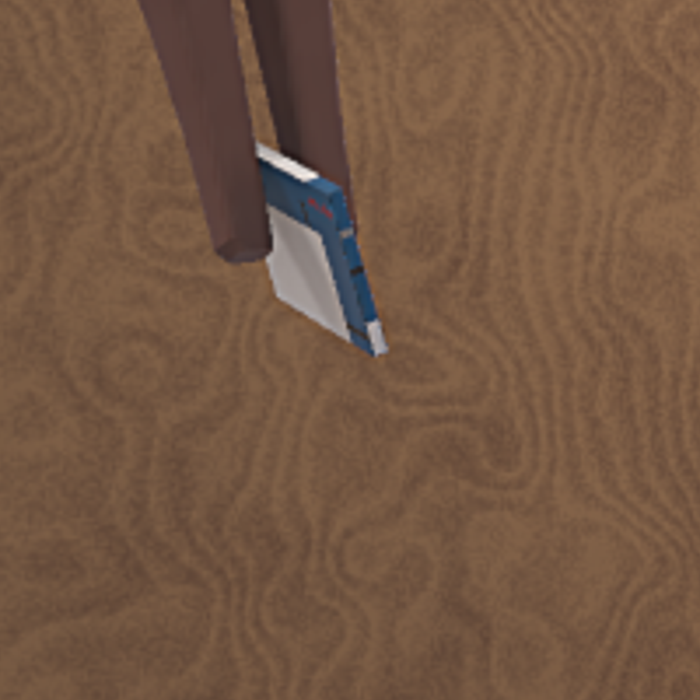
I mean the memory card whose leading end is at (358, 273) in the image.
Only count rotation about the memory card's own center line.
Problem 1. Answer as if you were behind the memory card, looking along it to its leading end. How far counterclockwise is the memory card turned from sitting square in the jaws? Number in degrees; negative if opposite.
-17
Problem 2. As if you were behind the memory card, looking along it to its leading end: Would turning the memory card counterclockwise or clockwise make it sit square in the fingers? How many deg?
17° counterclockwise
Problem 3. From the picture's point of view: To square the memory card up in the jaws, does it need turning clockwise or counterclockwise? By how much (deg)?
17° clockwise
